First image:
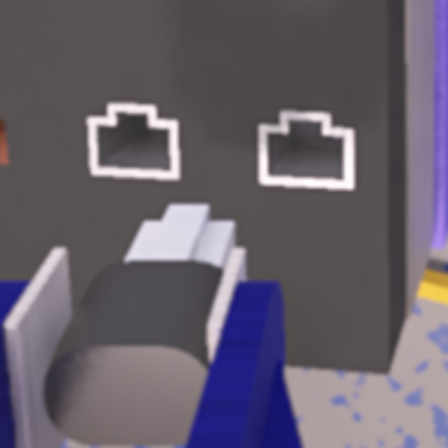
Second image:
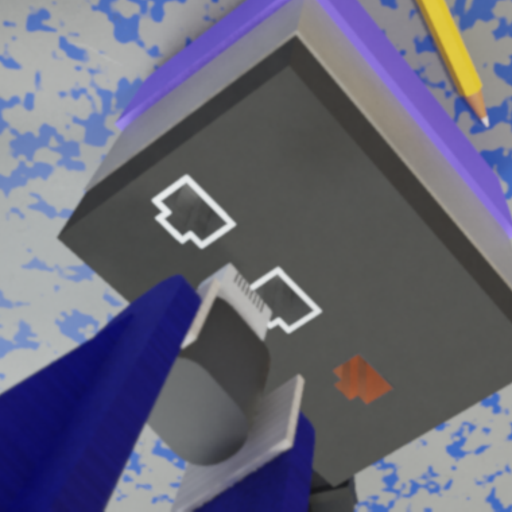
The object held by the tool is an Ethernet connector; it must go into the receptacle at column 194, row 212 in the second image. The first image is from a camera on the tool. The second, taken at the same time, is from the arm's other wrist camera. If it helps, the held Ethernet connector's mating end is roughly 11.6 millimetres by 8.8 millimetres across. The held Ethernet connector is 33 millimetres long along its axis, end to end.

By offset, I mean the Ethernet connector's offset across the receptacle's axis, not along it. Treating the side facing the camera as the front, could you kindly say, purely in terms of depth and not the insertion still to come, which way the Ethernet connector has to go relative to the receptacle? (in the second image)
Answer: Toward the front
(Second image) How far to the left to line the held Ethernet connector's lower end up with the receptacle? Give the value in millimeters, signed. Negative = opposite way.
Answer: 11.8
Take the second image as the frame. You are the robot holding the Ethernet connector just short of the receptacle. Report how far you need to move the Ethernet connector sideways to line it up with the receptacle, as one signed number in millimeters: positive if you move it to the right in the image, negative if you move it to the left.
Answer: -11.8 mm
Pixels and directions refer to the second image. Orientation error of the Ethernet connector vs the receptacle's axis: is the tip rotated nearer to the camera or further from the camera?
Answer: Further
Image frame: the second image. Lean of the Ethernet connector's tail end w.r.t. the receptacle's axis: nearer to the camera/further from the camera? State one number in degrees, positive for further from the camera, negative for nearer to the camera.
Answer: -8
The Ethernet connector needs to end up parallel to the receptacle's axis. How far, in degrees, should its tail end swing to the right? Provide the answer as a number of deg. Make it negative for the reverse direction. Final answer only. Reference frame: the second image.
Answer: 5
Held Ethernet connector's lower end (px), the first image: [191, 243]
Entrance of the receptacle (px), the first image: [305, 156]
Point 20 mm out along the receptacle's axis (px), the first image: [268, 207]
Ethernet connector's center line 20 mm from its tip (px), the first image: [157, 328]
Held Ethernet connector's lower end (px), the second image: [236, 297]
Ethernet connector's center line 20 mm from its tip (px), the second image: [211, 360]
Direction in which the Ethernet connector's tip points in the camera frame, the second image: [0.00, -0.24, 0.97]
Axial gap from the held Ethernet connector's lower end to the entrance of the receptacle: 20.3 mm
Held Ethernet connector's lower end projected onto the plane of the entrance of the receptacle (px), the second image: [251, 233]
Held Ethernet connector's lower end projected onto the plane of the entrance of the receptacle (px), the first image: [238, 188]
